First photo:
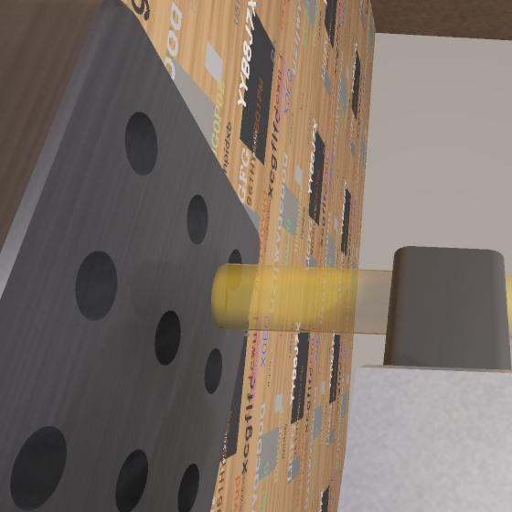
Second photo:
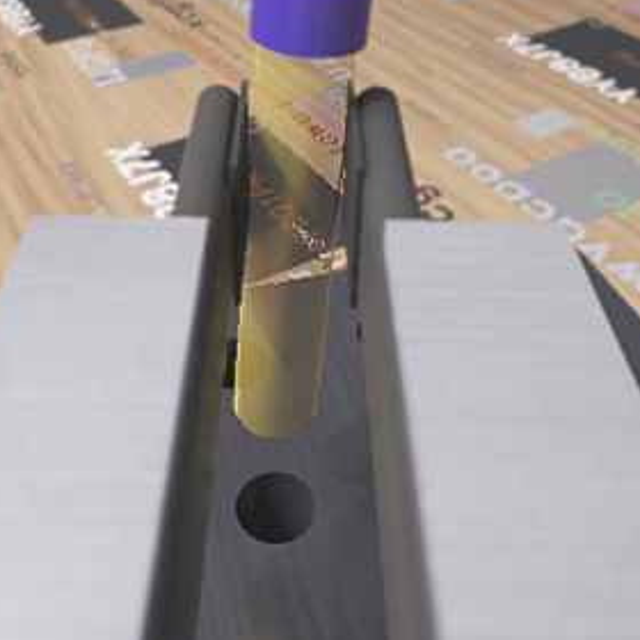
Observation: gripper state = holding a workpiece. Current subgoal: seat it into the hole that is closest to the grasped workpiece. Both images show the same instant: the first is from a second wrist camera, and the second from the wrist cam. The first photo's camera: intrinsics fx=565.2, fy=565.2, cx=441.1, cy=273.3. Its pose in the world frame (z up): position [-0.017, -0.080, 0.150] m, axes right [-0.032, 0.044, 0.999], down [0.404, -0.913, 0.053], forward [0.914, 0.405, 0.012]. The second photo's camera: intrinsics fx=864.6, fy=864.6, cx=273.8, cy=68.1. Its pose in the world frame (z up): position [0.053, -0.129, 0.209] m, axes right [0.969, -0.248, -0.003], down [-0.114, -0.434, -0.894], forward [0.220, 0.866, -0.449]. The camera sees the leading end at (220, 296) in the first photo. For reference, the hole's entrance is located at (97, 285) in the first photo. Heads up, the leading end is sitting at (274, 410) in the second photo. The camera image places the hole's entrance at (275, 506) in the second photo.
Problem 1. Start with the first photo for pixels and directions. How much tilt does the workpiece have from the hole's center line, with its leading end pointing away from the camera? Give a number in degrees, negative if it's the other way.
-6
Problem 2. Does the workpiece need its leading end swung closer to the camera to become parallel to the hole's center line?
No
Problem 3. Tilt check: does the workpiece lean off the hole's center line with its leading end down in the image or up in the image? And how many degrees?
Down, 1°
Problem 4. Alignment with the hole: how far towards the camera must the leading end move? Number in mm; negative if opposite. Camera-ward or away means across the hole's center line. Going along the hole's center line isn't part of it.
-1
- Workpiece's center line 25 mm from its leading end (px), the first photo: (367, 301)
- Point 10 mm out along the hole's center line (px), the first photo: (156, 288)
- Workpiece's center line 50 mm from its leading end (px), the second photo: (304, 79)
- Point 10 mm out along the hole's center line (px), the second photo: (275, 460)
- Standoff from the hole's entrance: 21 mm
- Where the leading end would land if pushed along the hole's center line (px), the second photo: (275, 511)
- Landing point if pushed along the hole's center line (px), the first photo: (95, 289)
